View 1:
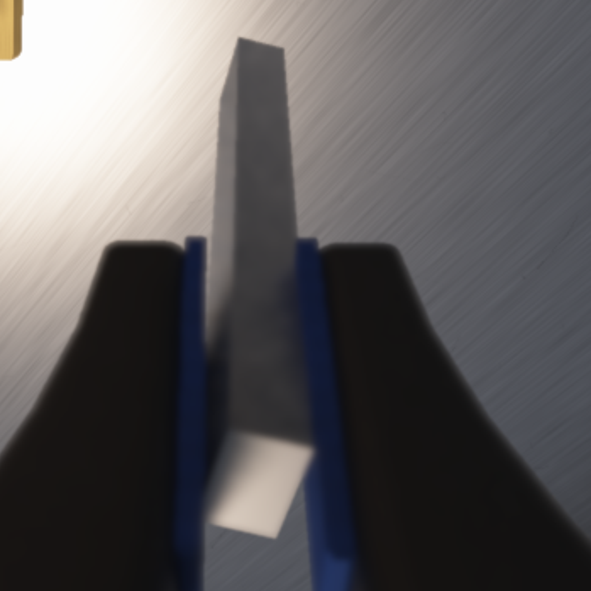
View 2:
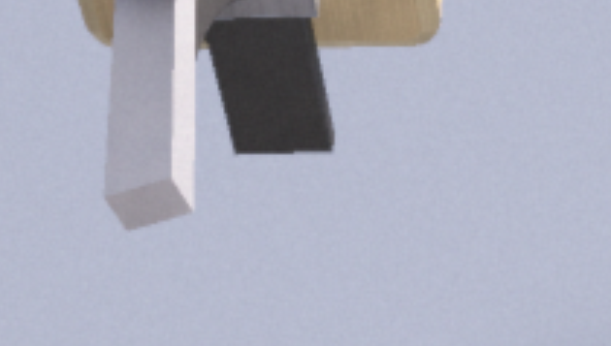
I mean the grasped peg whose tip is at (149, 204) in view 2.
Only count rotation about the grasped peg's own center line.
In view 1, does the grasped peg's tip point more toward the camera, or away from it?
Away
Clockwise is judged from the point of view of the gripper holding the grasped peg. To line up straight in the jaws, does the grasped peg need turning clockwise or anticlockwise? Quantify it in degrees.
Anticlockwise, 14 degrees
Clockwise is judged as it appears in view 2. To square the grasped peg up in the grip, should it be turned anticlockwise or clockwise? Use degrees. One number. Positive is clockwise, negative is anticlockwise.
14
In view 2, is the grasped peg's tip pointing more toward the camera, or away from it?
Toward
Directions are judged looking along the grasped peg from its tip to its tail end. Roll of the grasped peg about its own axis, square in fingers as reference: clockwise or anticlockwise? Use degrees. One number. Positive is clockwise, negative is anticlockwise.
-14
